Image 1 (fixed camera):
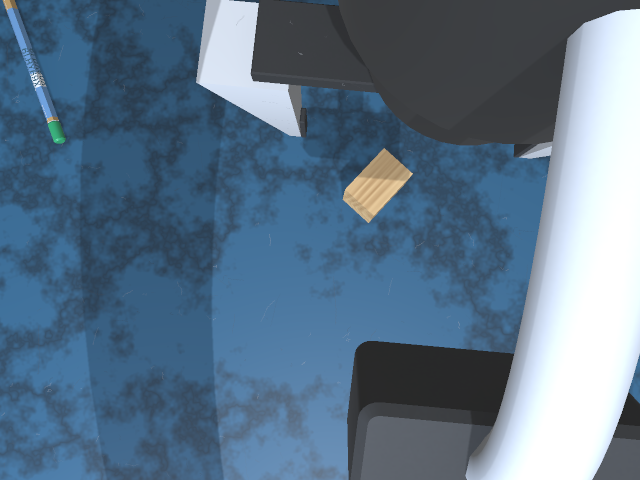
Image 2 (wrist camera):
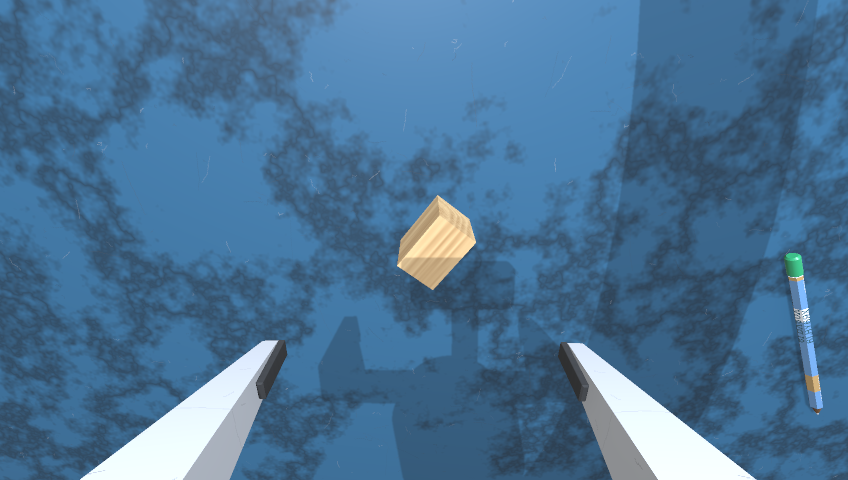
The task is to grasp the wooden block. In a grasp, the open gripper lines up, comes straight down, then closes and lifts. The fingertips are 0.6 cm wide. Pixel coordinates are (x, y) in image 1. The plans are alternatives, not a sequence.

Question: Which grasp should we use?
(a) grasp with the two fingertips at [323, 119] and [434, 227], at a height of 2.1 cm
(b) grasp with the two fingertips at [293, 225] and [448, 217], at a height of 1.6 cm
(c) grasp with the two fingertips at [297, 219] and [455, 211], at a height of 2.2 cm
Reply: (a)
